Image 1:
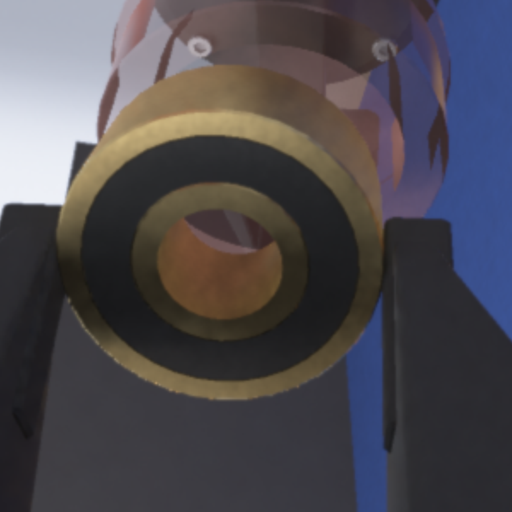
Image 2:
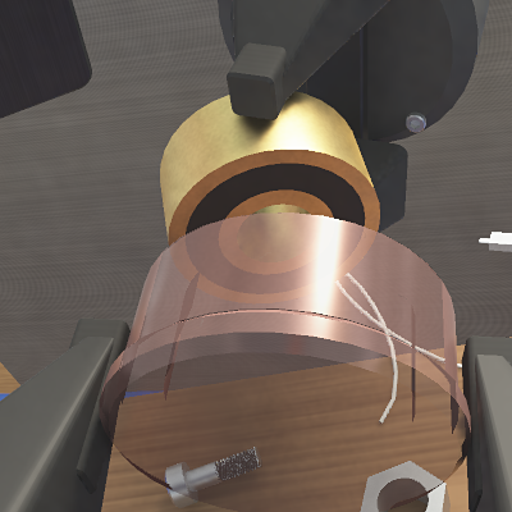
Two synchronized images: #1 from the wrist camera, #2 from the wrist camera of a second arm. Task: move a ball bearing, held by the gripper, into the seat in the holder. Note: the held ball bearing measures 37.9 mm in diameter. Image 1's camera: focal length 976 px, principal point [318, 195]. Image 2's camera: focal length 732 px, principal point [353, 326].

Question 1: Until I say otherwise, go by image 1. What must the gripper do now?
Tilt the ball bearing's back end 2° right and 16° away from the camera, pivoting on its leading end. Move the ball bearing 4.2 mm right and 4.8 mm away from the camera. Then push it straight in.
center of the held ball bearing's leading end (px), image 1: [235, 204]
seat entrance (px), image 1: [272, 157]
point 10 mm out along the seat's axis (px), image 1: [267, 202]
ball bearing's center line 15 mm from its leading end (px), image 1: [221, 259]
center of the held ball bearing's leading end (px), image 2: [277, 234]
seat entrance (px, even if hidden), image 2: [299, 322]
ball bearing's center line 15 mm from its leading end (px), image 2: [263, 178]
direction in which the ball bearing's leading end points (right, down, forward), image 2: [0.24, 0.78, -0.58]
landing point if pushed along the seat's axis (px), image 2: [266, 308]
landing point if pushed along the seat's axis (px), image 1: [247, 127]
